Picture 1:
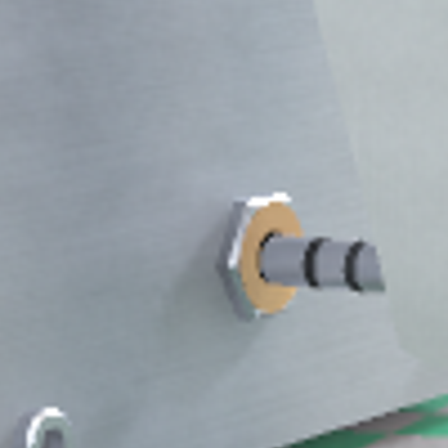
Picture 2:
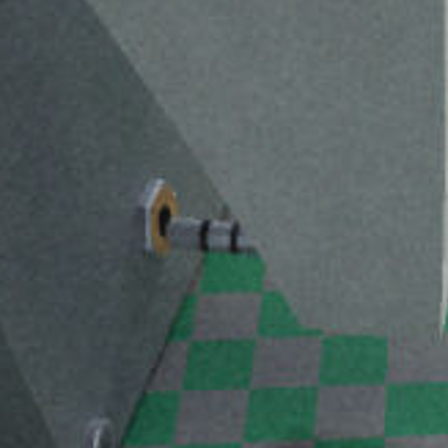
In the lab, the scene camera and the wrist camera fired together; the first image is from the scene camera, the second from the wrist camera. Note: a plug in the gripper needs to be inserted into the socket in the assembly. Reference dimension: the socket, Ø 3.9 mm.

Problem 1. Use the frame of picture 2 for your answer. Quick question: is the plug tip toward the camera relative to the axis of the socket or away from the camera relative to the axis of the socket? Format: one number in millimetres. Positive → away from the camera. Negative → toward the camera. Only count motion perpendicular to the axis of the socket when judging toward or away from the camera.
-2
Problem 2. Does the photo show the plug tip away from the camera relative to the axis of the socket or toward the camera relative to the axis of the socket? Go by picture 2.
toward
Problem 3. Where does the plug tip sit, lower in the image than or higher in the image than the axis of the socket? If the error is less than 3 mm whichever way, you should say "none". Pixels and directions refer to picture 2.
none
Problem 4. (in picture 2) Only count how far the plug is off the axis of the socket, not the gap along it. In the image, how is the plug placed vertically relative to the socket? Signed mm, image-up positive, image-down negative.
-1 mm
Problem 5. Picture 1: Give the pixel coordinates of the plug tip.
(270, 259)
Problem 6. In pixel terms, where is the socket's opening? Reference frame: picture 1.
(272, 257)
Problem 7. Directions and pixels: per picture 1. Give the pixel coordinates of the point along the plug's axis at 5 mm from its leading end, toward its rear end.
(326, 264)
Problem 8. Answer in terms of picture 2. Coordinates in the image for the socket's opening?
(164, 221)
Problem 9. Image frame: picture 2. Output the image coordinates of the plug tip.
(168, 232)
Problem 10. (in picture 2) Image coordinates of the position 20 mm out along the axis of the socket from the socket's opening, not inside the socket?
(334, 237)
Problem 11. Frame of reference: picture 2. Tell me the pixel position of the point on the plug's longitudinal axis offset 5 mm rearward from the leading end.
(211, 236)
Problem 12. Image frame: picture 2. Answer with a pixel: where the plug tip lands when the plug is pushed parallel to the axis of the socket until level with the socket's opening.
(158, 231)
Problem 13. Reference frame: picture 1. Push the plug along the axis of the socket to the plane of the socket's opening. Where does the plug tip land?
(256, 258)
